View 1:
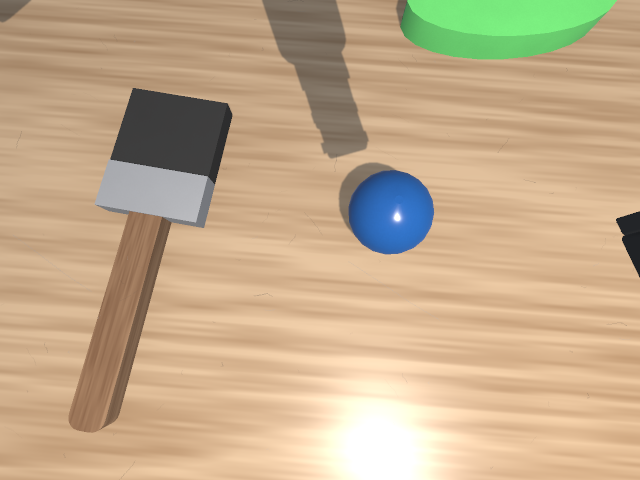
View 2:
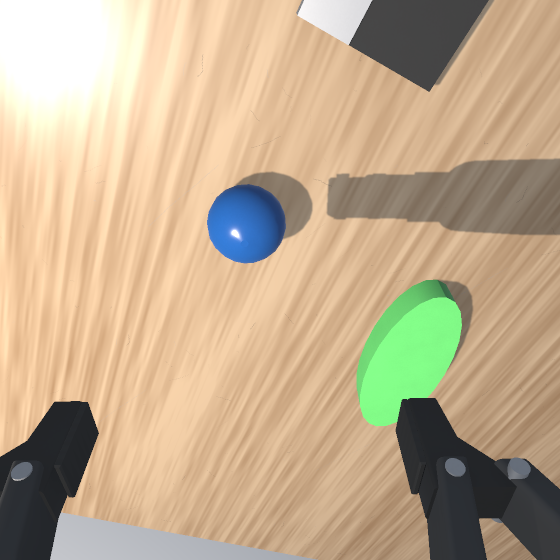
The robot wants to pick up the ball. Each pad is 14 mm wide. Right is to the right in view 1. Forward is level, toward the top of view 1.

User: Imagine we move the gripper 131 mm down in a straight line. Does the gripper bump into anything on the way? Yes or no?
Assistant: No
